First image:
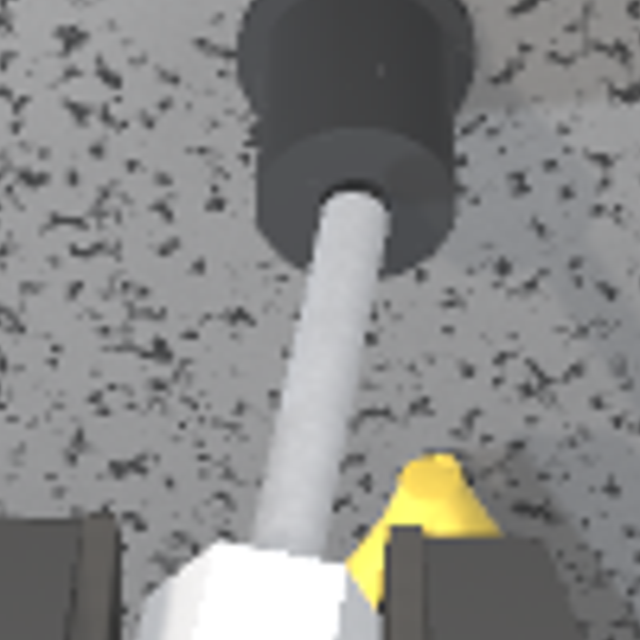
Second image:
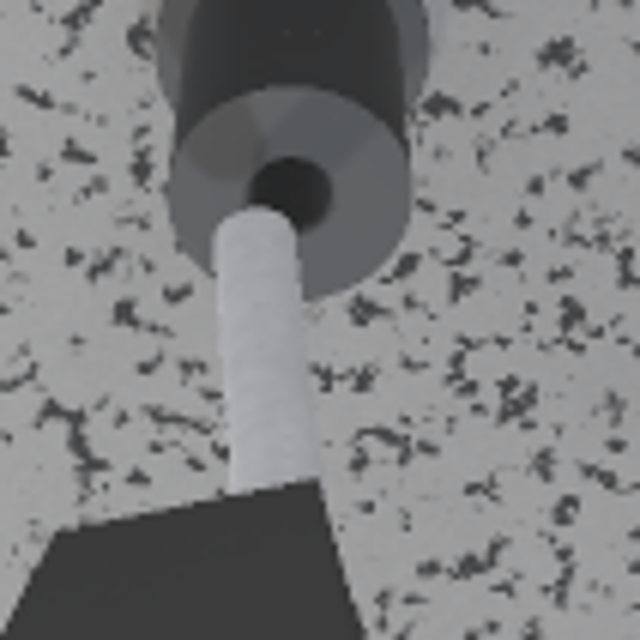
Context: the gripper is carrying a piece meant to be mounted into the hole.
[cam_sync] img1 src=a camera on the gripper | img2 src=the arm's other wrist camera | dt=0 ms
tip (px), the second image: (254, 240)
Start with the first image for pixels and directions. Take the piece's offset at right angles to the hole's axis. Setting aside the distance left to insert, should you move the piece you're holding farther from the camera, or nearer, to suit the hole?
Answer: Farther
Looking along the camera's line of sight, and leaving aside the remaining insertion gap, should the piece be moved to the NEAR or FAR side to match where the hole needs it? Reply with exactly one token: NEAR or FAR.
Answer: FAR
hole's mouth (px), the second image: (290, 196)
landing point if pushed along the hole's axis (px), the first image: (355, 185)
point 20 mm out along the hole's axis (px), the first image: (356, 401)
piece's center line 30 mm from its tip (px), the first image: (288, 541)
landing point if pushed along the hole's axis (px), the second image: (255, 206)
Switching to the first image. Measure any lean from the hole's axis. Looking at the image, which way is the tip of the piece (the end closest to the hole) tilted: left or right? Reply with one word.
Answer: right
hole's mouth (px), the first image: (356, 208)
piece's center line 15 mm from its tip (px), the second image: (273, 438)
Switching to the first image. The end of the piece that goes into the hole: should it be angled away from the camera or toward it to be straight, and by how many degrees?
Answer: Away from the camera, 3°
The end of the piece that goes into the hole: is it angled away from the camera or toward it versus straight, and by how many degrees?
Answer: Toward the camera, 3°
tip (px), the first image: (355, 216)
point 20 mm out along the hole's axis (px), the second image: (286, 418)
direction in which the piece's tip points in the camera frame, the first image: [0.17, -0.79, 0.58]
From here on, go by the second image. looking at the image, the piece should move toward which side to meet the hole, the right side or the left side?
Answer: the right side
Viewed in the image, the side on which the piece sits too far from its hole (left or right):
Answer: Left
